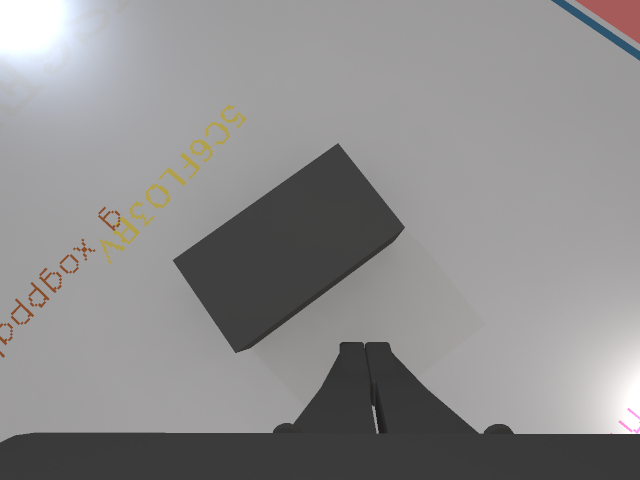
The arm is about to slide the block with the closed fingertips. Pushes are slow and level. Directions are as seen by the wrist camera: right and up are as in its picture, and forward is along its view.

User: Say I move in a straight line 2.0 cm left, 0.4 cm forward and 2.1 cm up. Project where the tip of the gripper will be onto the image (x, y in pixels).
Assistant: (295, 279)

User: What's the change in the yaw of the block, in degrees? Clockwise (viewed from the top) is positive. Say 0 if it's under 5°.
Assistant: 19

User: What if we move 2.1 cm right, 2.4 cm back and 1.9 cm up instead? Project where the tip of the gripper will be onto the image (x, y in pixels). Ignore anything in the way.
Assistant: (465, 299)

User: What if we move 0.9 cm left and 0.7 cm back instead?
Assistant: (334, 360)

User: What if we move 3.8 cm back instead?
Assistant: (383, 401)

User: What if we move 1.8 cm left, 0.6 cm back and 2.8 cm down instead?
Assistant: (299, 460)

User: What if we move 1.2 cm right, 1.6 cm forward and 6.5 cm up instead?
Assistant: (397, 140)

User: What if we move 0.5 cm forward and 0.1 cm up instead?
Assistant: (362, 344)
